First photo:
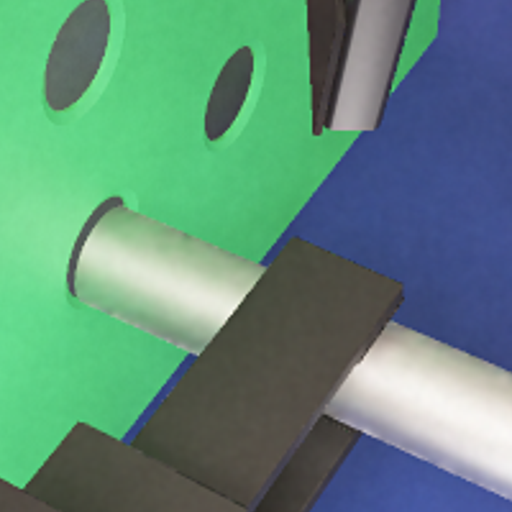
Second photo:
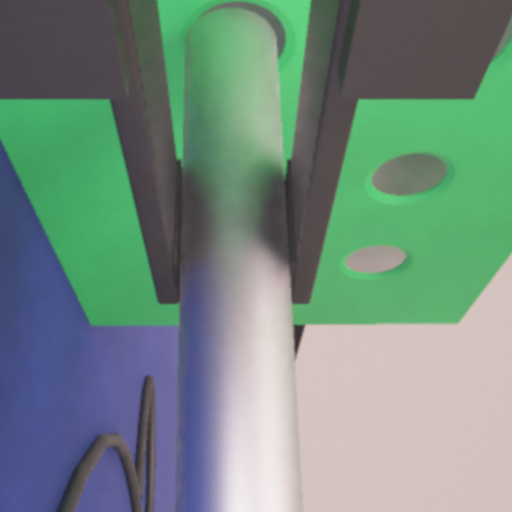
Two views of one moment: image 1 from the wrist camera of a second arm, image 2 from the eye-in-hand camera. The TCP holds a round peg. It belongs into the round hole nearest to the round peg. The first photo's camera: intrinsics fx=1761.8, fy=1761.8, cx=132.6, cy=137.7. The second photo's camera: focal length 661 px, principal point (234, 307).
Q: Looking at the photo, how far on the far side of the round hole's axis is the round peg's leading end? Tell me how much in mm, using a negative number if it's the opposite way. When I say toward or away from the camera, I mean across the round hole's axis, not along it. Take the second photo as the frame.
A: -0.1

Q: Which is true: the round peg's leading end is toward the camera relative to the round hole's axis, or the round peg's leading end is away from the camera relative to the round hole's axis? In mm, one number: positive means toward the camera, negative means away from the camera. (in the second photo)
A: 0.1

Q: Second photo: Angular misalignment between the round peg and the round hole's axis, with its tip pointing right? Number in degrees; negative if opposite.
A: -1

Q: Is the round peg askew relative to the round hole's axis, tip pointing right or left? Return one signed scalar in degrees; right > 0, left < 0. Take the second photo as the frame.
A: -1

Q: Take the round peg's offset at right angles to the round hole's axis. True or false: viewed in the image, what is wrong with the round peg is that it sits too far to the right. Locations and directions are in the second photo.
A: False

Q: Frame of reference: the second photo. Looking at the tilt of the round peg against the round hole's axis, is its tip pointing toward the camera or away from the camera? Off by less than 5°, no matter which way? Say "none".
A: none
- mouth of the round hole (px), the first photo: (102, 248)
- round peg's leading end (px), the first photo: (104, 254)
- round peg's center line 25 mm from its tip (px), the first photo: (220, 306)
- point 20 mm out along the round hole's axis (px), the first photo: (194, 290)
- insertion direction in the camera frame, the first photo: [-0.84, -0.35, 0.42]
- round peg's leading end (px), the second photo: (230, 45)
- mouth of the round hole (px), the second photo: (237, 45)
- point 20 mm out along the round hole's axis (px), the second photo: (238, 119)
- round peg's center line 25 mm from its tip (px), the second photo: (232, 141)
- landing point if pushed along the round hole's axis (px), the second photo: (230, 44)
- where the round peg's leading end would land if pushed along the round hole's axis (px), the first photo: (103, 254)
